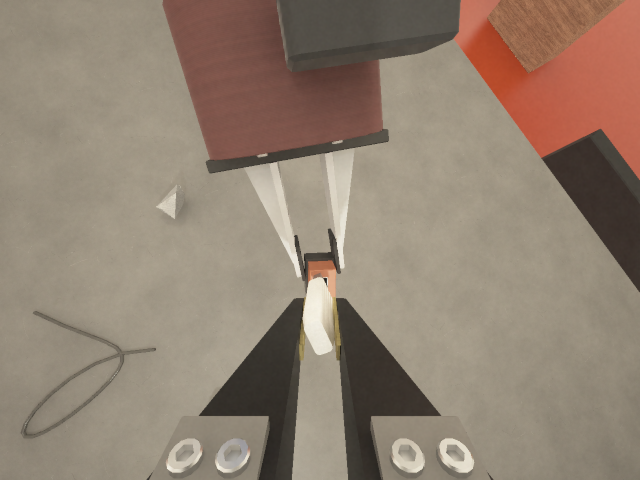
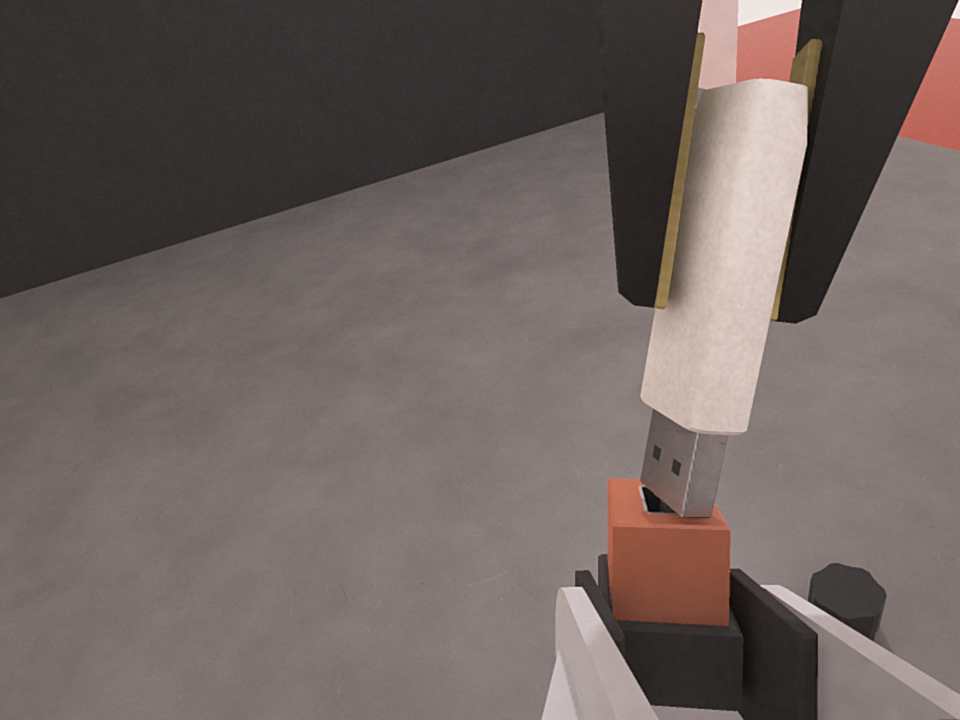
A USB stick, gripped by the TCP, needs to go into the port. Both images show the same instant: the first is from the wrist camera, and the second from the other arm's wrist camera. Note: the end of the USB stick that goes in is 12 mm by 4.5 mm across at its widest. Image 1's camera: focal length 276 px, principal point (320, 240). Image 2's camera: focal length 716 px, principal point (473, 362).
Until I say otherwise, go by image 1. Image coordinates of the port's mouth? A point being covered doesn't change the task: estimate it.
(323, 287)

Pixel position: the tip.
(321, 283)

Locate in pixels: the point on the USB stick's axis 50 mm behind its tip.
(318, 333)

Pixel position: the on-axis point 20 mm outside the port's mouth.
(328, 306)

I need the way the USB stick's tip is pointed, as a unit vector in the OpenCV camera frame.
[0.02, -0.23, 0.97]

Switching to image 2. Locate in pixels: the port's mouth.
(661, 499)

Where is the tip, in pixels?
(673, 499)

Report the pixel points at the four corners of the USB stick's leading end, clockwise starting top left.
(638, 481), (666, 482), (712, 518), (681, 518)

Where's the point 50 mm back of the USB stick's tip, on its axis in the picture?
(746, 118)

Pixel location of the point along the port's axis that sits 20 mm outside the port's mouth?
(663, 359)

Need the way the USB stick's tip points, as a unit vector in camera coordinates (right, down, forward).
[-0.12, 0.97, 0.22]

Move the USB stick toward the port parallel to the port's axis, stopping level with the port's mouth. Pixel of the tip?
(673, 507)

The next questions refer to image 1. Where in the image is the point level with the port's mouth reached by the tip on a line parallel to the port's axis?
(320, 282)

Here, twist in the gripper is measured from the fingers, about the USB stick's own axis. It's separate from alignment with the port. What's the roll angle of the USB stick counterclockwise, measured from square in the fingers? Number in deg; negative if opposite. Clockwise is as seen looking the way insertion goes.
23

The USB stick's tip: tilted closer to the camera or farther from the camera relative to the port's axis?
Farther

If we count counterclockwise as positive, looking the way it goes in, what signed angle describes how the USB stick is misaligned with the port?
23°

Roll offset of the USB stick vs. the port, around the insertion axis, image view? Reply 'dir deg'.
ccw 23

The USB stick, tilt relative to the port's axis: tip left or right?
Right

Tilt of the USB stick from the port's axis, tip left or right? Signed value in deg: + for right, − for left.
7

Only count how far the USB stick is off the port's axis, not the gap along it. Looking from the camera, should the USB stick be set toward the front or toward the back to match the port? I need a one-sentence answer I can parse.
It should be set toward the back.

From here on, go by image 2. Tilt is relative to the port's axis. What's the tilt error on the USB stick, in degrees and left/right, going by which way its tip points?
9° left

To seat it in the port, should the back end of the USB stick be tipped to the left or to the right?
left
